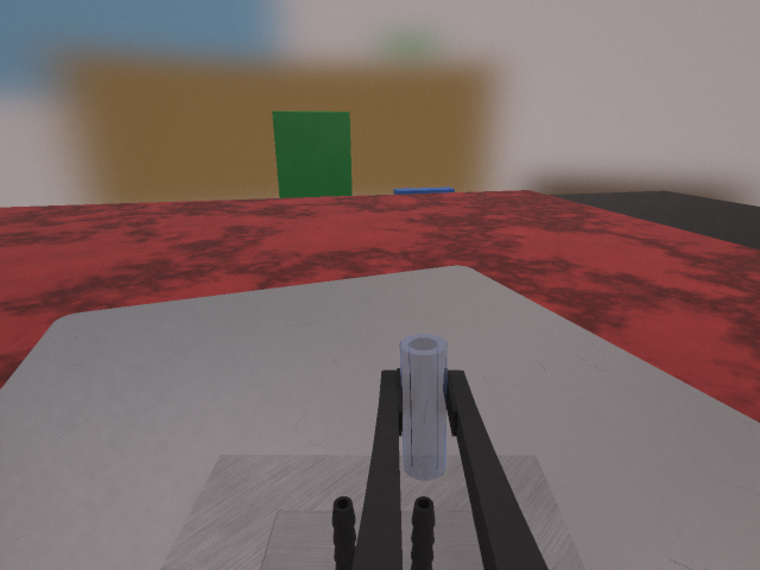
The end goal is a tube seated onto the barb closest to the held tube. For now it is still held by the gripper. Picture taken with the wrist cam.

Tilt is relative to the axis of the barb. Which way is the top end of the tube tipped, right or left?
It's tipped left.

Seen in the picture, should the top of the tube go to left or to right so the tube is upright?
right

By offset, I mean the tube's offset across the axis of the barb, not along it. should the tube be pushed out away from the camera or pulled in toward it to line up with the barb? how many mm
pulled in toward the camera, 3.4 mm

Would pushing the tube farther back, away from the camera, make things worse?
Yes

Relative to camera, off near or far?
Far
